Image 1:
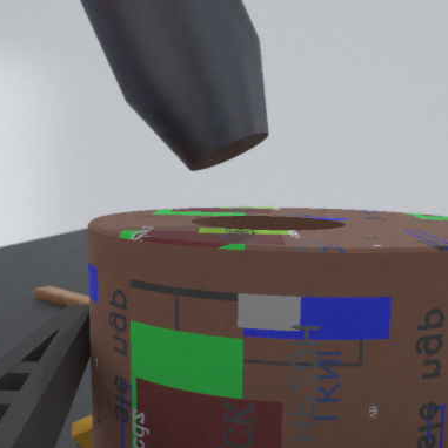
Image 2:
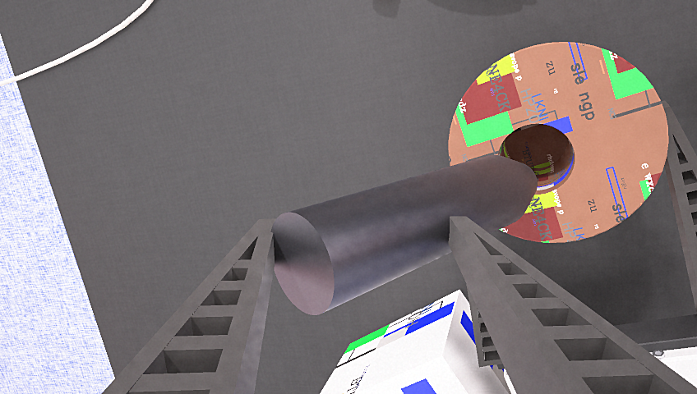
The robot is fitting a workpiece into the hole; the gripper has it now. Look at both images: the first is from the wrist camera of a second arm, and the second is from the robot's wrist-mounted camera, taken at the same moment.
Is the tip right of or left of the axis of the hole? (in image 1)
left

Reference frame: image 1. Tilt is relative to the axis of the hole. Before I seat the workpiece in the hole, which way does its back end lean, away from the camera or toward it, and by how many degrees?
Away from the camera, by 9.6 degrees.

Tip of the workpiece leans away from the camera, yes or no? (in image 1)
No

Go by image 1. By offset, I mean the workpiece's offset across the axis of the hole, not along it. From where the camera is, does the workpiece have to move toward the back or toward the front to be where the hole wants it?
back

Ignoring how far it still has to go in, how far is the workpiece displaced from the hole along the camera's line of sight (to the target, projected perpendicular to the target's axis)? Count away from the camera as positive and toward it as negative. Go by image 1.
-4.0 mm
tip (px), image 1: (229, 152)
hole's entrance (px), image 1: (268, 222)
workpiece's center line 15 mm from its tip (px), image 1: (193, 72)
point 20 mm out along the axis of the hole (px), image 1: (270, 108)
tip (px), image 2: (518, 182)
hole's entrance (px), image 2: (535, 159)
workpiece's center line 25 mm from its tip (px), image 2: (479, 196)
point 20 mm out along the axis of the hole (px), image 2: (534, 171)
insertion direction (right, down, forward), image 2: [0.35, -0.27, 0.90]
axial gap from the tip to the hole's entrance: 12.2 mm
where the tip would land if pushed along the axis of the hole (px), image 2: (519, 174)
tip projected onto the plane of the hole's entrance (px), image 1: (228, 223)
